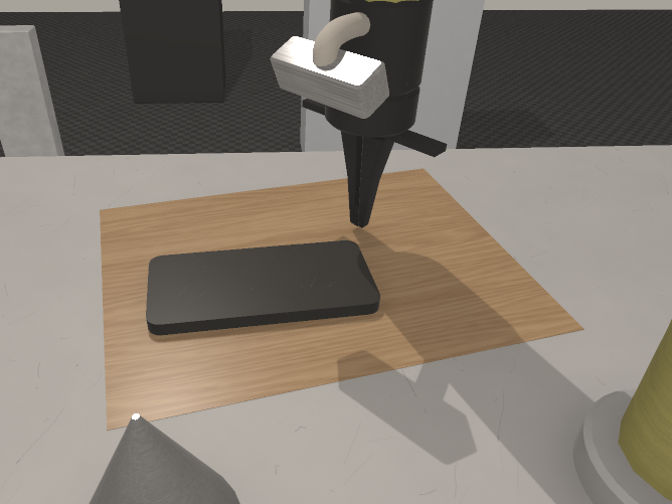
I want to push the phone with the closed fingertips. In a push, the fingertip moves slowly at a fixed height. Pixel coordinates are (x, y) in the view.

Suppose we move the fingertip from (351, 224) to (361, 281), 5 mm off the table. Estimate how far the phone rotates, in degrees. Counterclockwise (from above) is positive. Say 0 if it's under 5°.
-21
